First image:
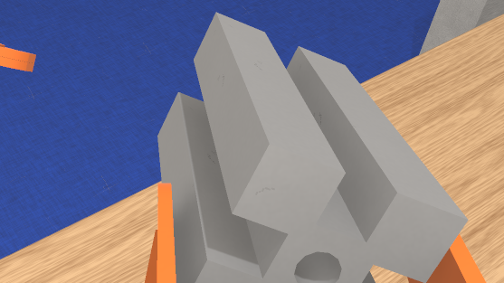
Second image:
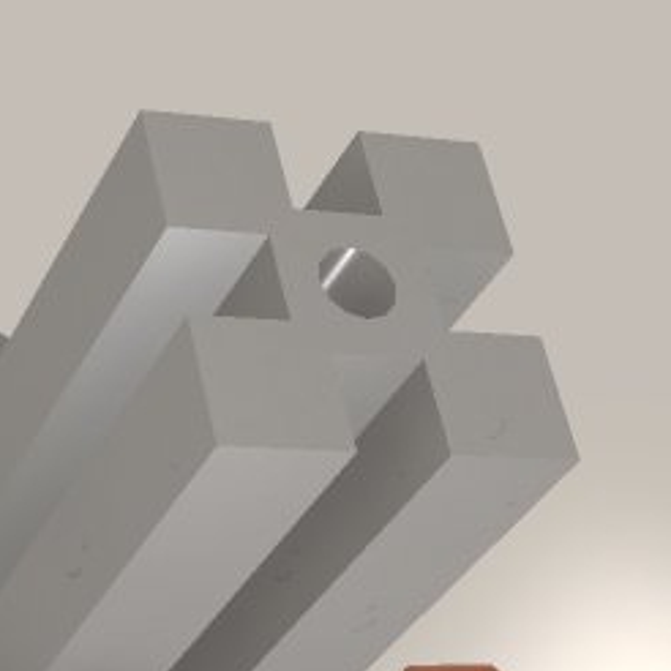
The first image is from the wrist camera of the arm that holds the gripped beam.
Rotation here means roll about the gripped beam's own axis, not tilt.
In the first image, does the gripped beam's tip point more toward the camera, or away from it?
Away
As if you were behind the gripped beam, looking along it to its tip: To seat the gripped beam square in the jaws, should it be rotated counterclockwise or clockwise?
Counterclockwise
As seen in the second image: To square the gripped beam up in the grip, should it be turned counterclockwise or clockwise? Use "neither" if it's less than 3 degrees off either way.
Clockwise
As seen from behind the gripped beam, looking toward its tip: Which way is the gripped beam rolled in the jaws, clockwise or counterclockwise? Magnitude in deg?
Clockwise, 24 degrees
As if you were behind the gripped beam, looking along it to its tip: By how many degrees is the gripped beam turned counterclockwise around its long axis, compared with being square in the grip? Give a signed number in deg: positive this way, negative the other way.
-24
